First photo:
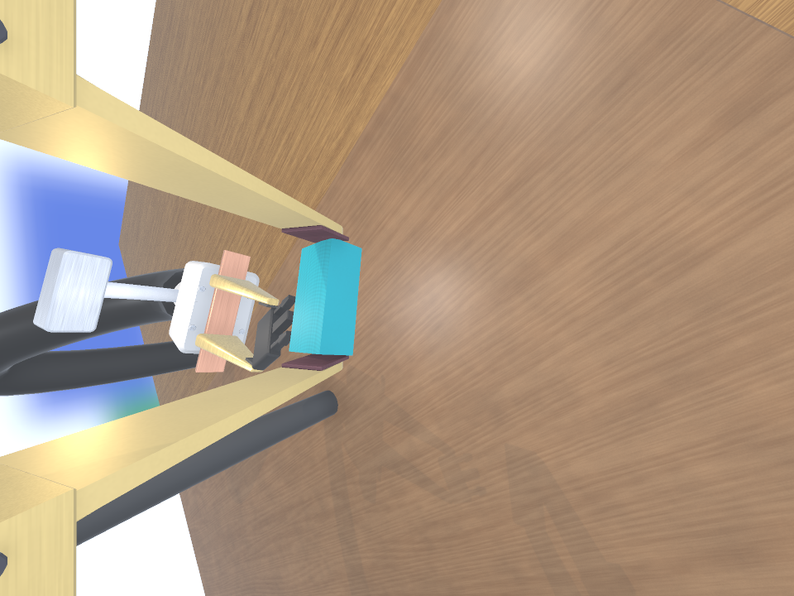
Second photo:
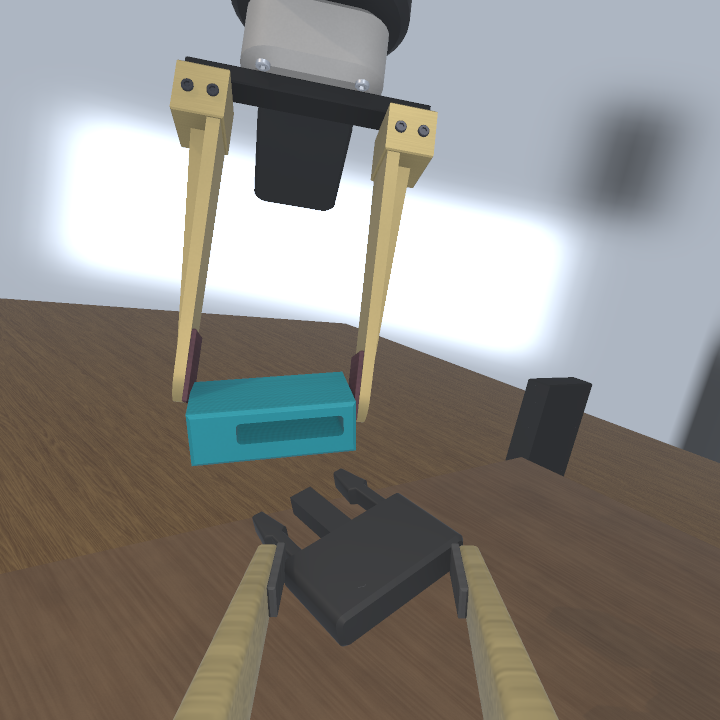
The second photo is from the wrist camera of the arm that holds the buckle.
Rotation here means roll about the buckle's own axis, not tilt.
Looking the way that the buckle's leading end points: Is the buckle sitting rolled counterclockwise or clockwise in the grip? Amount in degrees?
8.5° counterclockwise
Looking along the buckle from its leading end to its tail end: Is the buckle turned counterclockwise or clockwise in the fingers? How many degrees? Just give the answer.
8.5° clockwise
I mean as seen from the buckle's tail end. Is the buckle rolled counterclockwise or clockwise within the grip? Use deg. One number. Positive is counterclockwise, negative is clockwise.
8.5
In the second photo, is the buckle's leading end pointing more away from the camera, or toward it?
Away
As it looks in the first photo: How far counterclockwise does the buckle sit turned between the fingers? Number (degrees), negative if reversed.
-8.5
